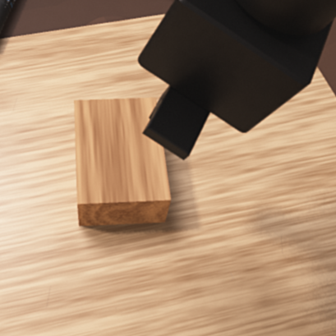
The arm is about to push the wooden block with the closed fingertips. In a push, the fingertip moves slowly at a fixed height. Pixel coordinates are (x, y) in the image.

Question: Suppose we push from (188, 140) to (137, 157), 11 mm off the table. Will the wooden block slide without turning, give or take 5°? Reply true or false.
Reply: true
